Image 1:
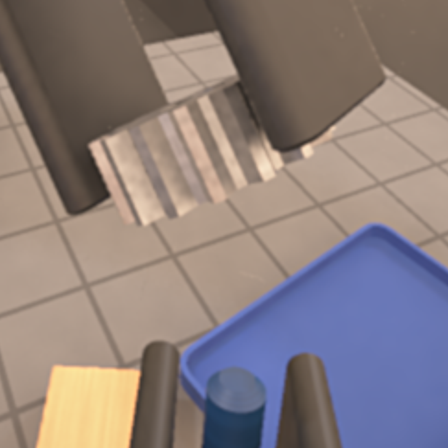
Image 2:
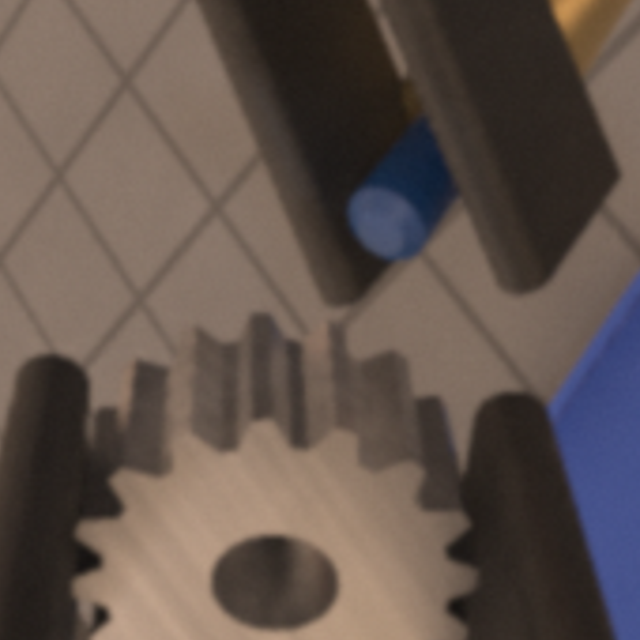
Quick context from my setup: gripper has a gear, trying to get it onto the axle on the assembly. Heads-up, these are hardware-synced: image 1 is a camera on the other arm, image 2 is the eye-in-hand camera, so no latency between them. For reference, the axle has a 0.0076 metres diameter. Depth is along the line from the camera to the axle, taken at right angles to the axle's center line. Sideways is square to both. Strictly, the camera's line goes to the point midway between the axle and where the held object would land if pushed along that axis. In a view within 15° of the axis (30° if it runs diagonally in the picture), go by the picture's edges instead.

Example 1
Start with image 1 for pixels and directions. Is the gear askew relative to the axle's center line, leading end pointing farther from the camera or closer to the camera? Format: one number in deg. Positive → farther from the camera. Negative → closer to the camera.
-10
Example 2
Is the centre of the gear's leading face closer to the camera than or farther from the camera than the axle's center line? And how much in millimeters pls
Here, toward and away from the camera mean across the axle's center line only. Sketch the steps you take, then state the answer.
Image 1: leading end at (228, 172), axle at (237, 379)
Image 2: leading end at (271, 464), axle at (379, 234)
Let g be the gap along the axis, d the offset away from image 1's camera, and s the offset to the right in image 1
s ≈ -3.3 mm
In image 1 it looks 21.8 mm out along the axis: 0.78 g + 0.62 d + 0.02 s = 21.8
In image 2 it looks 3.5 mm across the axis (right is positive): 0.77 d - 0.64 s = 3.5
Solving: g = 26.6 mm, d = 1.8 mm
=> farther, 1.8 mm
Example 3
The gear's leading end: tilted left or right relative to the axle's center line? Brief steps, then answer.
Leading end at (228, 172)
10 mm back along its center line: (193, 95)
If it were straight, that would be at (235, 91)
The difference has a component of 41.9 px left
At about 8.57 px/mm, that's 41.9 / 8.57 = 4.9 mm
Its rear end leans asin(4.9 / 10) = 29° that way, so its leading end points right
=> right
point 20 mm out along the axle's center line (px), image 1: (251, 232)
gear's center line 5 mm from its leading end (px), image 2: (273, 521)
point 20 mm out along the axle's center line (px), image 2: (269, 382)
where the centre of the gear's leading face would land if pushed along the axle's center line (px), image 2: (418, 251)
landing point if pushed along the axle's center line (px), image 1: (211, 365)
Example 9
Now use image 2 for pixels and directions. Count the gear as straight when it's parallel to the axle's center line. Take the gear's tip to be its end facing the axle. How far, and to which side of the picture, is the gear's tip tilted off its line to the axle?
26° to the left
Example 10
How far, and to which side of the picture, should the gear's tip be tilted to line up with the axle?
26° to the right
